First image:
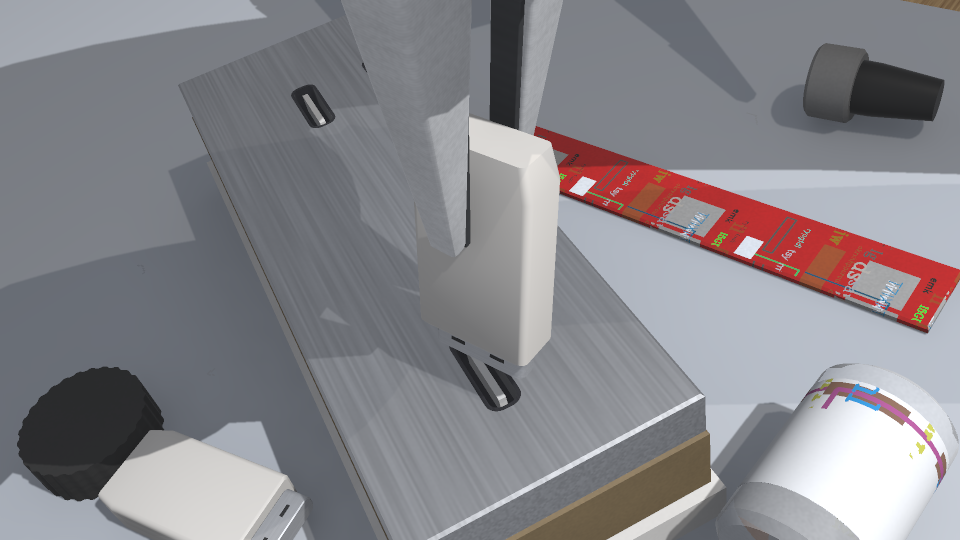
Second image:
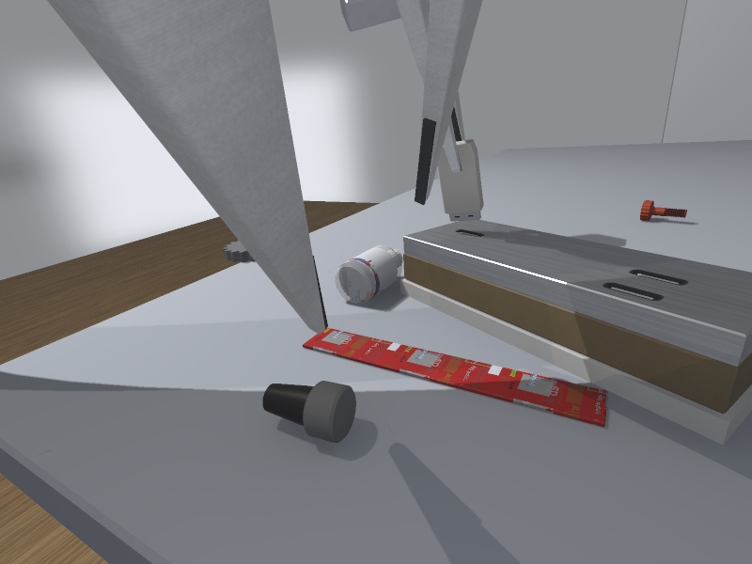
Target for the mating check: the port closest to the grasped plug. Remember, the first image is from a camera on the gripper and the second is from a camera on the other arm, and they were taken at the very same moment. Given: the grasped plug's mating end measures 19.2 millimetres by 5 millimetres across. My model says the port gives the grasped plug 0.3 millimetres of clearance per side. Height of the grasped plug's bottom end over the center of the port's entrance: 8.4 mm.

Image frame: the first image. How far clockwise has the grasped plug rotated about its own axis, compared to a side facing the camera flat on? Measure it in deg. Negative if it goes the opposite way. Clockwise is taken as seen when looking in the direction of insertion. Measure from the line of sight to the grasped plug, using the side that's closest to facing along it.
+34.0
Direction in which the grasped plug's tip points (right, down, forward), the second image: [0.23, 0.85, 0.47]
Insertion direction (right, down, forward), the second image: [0.08, 0.92, 0.37]
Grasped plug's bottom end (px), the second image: (465, 219)
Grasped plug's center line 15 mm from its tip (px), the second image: (462, 196)
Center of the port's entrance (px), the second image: (469, 233)
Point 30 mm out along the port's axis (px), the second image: (470, 184)
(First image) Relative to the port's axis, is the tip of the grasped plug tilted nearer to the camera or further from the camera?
Nearer
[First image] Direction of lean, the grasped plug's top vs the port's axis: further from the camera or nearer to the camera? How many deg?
3.4 deg further
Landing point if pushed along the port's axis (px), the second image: (465, 232)
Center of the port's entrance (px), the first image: (483, 368)
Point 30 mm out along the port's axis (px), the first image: (452, 261)
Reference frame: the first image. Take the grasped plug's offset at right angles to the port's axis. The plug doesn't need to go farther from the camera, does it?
Yes, it does.
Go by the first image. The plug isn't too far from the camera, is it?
No, it isn't.
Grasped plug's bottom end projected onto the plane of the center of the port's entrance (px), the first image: (493, 380)
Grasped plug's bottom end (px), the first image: (485, 352)
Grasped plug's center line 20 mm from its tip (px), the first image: (485, 269)
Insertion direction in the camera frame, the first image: [0.18, 0.68, 0.71]
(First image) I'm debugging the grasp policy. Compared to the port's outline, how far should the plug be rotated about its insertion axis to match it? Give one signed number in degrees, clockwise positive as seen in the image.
30.6°
